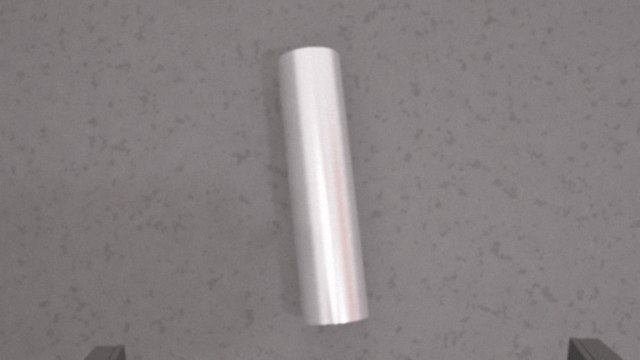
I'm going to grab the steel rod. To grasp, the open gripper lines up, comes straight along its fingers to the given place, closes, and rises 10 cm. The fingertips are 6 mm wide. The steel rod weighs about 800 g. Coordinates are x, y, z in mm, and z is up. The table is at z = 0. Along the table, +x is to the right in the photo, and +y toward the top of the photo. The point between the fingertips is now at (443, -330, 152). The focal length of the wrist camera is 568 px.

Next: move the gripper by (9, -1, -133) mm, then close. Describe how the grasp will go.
It slips out of the fingers as they lift.
